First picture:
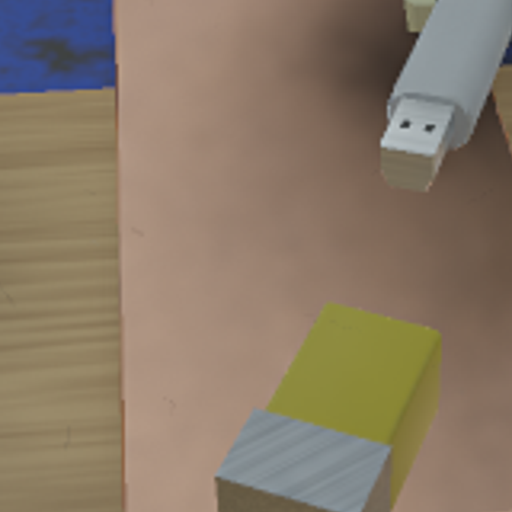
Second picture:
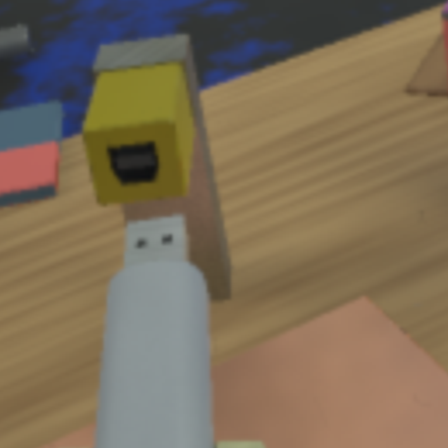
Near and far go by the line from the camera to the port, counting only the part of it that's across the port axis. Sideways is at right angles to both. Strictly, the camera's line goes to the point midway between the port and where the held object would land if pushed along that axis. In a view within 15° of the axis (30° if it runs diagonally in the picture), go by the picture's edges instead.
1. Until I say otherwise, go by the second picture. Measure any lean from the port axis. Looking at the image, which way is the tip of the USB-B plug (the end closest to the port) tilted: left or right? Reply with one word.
left
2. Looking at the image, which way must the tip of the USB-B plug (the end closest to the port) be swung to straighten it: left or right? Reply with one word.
right
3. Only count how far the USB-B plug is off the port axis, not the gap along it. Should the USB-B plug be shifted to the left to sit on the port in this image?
Yes
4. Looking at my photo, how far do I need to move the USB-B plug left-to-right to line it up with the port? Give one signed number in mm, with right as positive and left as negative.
-5.7 mm
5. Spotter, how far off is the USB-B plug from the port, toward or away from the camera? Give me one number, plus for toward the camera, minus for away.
+7.3 mm
